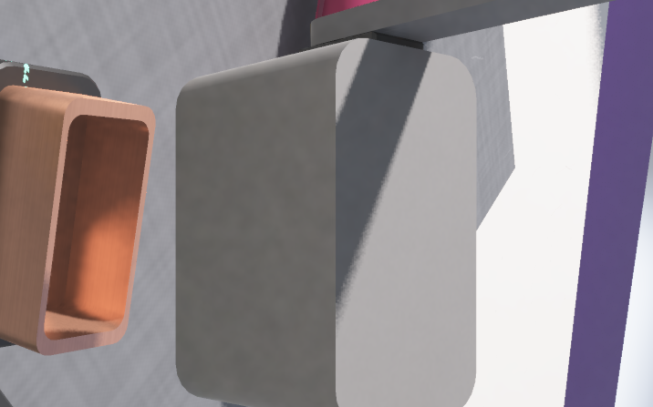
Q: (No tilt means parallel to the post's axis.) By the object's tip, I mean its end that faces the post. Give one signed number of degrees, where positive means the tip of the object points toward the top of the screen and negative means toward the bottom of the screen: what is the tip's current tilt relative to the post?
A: -9
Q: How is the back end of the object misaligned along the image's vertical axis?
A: Tilted up
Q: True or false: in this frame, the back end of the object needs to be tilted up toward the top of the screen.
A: False
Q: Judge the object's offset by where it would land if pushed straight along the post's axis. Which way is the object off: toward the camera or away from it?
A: Toward the camera, 0.7 mm.
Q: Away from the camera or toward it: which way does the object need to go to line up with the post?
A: away
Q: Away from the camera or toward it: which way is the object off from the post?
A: toward
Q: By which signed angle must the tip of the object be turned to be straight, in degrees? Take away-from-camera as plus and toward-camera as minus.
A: -19°
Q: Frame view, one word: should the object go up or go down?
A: down
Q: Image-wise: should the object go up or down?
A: Down
